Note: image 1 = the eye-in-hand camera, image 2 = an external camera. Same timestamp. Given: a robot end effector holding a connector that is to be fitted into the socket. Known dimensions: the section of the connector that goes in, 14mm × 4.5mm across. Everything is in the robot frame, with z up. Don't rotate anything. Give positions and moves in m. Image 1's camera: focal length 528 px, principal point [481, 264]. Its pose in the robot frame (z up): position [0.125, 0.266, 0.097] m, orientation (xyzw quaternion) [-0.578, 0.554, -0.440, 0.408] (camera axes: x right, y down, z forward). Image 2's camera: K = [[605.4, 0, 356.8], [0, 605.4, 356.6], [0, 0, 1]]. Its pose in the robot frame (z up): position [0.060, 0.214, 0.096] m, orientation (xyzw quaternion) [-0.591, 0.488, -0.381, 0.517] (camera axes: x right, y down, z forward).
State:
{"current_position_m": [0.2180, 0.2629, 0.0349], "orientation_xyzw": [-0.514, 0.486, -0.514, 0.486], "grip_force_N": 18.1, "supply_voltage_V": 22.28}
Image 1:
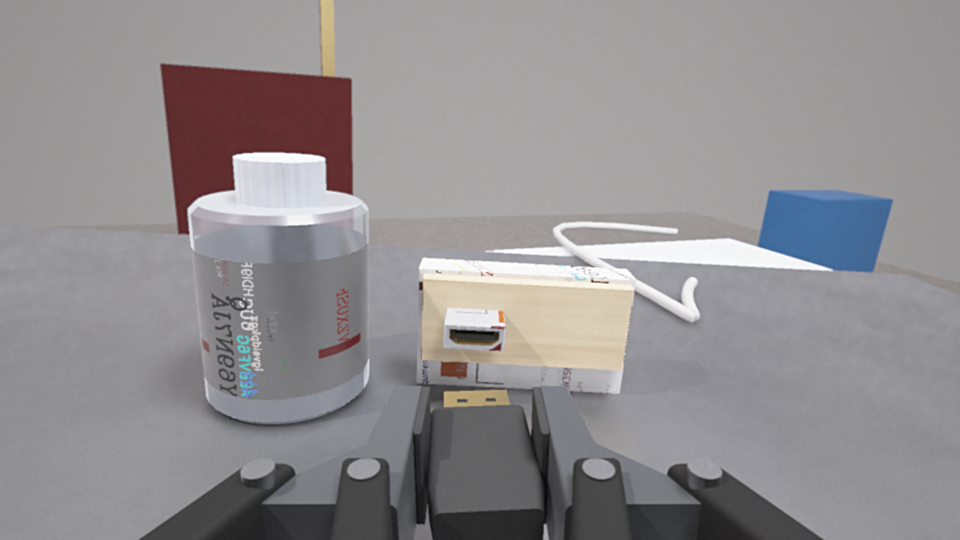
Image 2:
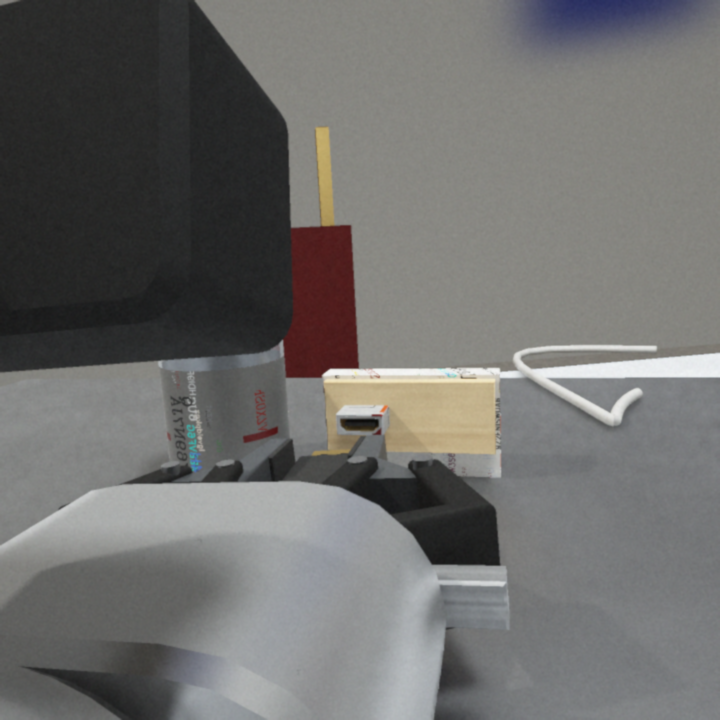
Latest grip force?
18.1 N

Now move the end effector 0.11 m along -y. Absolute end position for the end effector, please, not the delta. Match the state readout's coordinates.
[0.2180, 0.1529, 0.0349]

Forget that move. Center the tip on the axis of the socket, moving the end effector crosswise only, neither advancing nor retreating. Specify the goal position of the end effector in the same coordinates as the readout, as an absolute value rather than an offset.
[0.2180, 0.2636, 0.0352]
